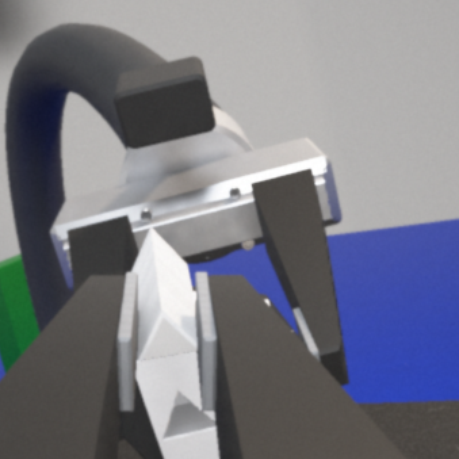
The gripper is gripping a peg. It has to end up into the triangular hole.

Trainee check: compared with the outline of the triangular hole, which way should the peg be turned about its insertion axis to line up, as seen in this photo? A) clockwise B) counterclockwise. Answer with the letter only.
B
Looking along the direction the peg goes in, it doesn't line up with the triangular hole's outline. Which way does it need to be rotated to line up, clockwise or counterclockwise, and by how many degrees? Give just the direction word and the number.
counterclockwise 5.9
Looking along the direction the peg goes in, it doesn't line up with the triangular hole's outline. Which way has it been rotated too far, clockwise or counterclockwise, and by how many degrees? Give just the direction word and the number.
clockwise 5.9
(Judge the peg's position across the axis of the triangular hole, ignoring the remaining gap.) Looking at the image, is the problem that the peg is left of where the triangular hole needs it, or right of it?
It's left of it.
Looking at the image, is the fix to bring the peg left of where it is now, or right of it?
The fix is to bring it right.
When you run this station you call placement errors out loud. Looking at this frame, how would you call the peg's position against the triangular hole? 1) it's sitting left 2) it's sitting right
1
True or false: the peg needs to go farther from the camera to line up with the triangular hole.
True
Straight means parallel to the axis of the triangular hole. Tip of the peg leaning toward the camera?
Yes
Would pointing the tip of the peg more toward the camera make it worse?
Yes
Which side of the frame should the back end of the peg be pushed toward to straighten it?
Left
